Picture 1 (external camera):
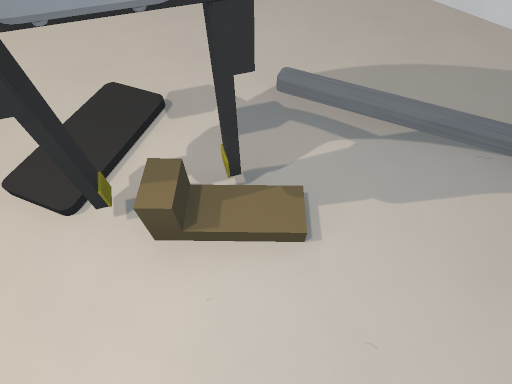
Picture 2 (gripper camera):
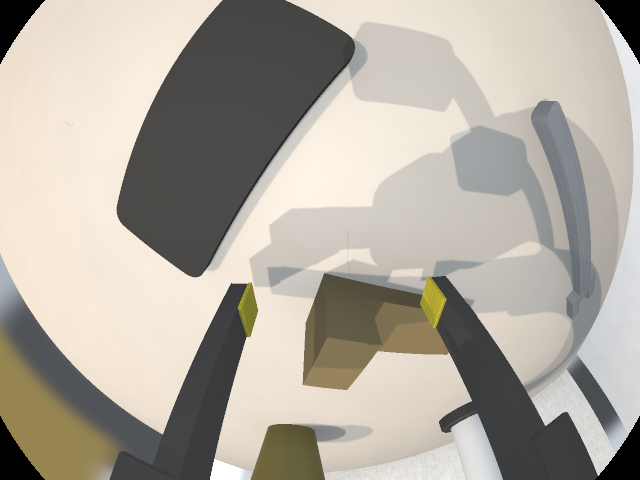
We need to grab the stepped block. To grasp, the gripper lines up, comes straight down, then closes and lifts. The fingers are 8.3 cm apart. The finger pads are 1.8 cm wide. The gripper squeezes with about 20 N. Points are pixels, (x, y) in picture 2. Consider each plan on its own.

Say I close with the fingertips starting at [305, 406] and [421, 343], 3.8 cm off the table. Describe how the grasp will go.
It slips out as the fingers close.

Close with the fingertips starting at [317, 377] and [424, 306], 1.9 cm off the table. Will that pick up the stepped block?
No.

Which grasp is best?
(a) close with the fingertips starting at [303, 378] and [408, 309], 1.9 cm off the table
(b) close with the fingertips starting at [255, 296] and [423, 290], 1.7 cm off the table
(b)

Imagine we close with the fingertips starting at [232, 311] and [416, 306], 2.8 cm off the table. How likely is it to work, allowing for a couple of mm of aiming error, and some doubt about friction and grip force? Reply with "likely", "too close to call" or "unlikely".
likely
